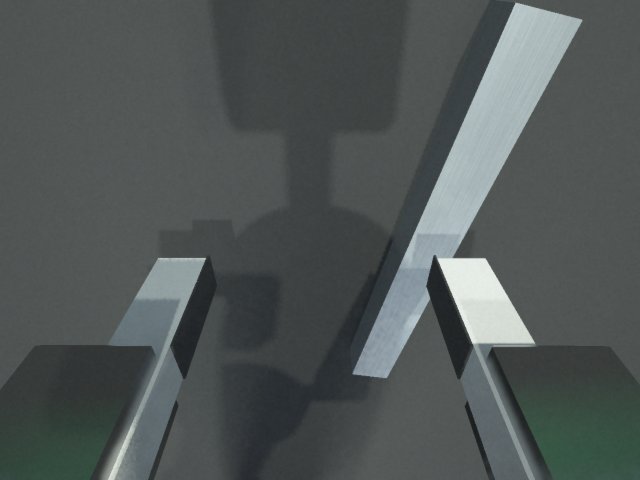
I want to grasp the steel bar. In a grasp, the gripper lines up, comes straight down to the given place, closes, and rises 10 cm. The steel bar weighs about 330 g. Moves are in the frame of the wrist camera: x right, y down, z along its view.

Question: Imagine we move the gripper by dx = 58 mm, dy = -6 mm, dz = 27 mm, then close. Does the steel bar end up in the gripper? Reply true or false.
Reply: true

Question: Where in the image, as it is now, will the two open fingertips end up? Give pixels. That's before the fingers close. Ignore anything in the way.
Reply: (386, 249) and (559, 249)

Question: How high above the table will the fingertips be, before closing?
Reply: 8 mm

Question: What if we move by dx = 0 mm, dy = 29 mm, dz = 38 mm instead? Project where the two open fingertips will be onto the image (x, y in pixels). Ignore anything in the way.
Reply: (241, 333) and (400, 333)

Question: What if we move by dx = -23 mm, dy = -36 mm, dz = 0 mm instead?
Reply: (138, 152) and (354, 152)

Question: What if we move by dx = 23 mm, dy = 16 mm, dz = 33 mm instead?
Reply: (295, 304) and (460, 304)

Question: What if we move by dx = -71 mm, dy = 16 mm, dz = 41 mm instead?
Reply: (75, 300) and (231, 301)

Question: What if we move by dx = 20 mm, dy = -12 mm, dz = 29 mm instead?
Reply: (287, 234) and (458, 234)

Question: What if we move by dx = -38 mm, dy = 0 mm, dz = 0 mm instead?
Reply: (88, 270) and (303, 270)

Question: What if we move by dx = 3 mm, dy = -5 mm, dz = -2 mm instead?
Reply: (220, 254) and (440, 254)
